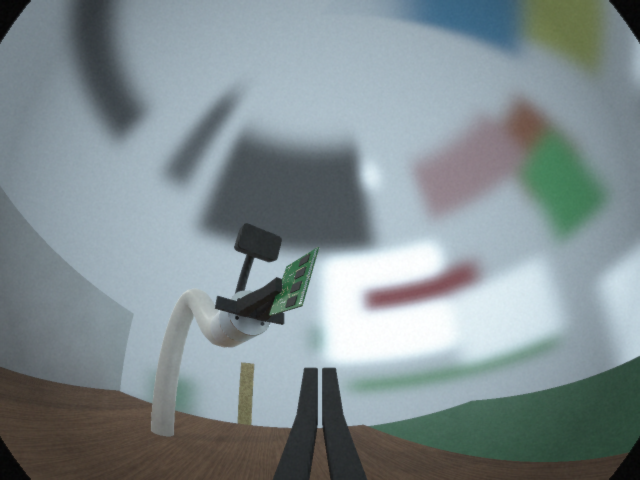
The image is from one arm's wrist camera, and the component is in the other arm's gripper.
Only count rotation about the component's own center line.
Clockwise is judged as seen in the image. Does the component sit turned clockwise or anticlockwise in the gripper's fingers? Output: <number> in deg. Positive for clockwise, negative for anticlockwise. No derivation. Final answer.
+12.5
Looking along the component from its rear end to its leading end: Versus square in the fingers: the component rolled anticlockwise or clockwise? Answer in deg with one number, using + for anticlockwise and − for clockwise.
+12.5
